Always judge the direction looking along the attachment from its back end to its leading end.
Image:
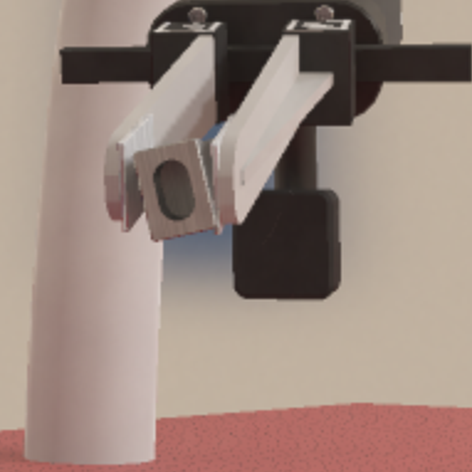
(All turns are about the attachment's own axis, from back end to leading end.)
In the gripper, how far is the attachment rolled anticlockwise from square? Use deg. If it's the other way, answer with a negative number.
-13

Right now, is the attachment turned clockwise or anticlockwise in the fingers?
Clockwise
